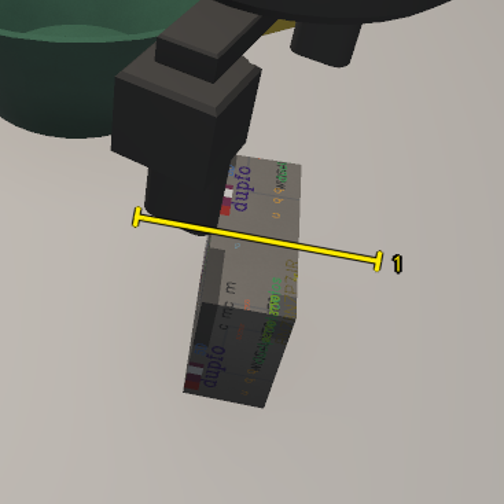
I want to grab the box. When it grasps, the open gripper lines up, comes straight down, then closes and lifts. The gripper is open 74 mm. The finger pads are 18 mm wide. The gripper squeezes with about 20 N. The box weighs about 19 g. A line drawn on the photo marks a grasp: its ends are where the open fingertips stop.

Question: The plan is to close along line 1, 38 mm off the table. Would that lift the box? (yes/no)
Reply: yes
